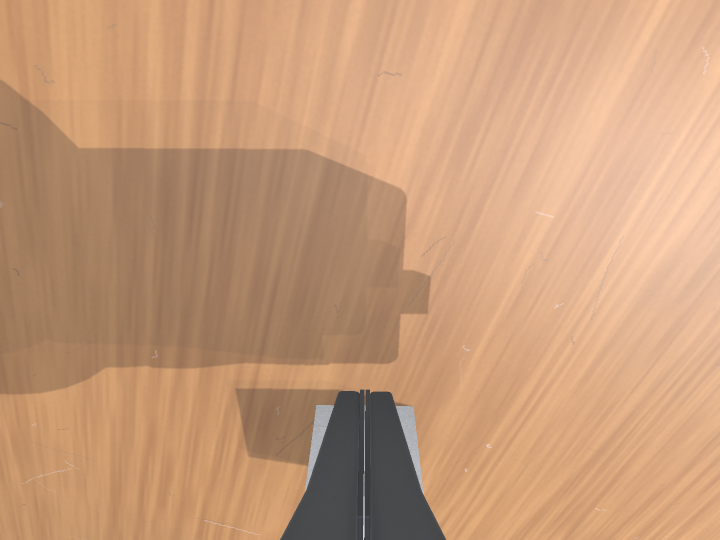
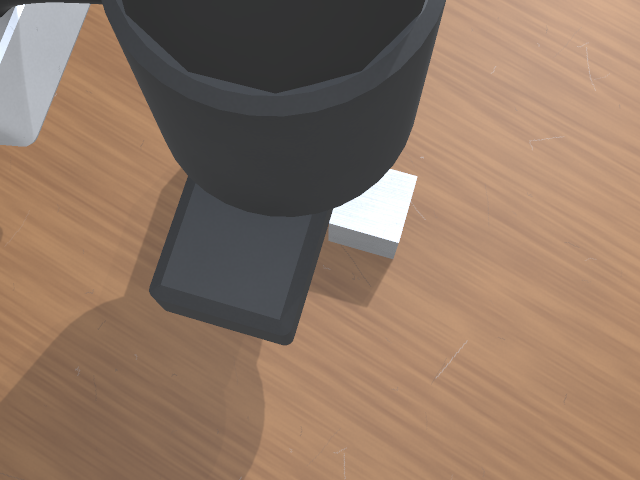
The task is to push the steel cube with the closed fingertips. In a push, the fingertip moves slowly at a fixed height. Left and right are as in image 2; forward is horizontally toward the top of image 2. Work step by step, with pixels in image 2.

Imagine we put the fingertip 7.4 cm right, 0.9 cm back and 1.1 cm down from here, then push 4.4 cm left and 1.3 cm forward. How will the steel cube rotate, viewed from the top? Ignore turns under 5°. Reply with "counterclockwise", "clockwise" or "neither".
Center of mass: [371, 209]
Path: [489, 214] to [373, 182]
Looking along the push, its line passes 1.3 cm right of the center of mass.
Pushing on the right turns it counterclockwise.
Answer: counterclockwise
